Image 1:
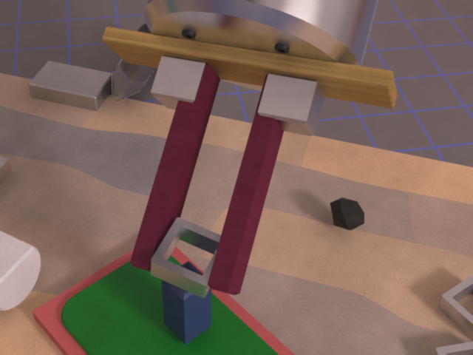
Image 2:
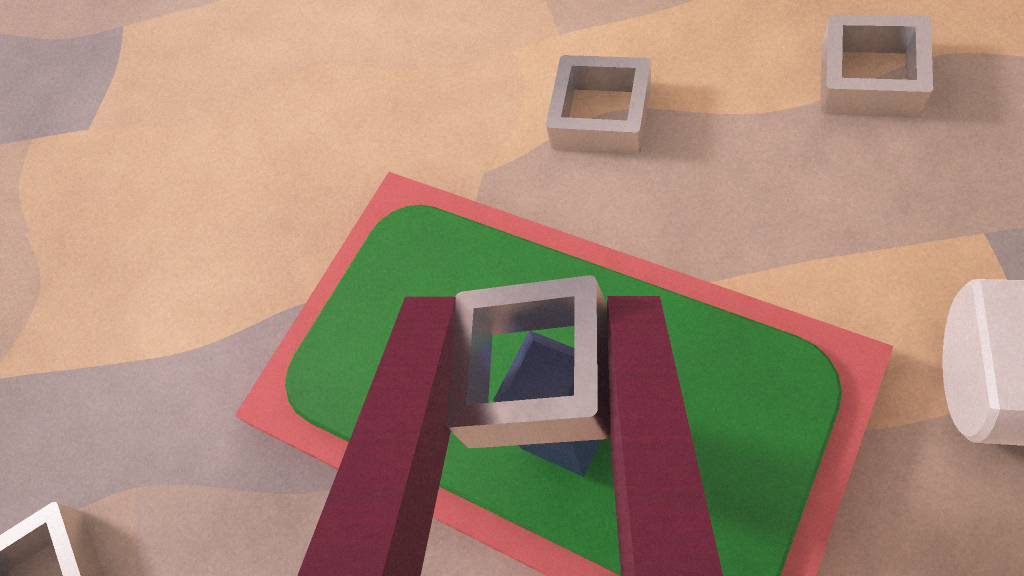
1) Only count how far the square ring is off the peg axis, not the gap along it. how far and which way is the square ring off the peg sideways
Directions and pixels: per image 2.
1.1 mm left
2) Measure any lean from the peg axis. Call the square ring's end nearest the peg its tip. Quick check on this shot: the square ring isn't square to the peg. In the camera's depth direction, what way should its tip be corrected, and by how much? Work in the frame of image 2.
Away from the camera, 7°
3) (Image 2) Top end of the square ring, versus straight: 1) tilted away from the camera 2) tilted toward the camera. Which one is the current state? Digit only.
1
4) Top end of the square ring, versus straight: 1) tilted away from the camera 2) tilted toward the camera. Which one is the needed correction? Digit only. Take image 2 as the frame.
2
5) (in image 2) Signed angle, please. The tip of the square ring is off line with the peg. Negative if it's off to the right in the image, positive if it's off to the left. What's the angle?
-6°
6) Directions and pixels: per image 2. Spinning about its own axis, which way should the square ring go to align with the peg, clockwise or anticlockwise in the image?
It should go clockwise.
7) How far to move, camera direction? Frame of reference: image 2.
1.7 mm away from the camera.
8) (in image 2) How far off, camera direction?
1.7 mm too close to the camera.
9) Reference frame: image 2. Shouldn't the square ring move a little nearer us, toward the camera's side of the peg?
No
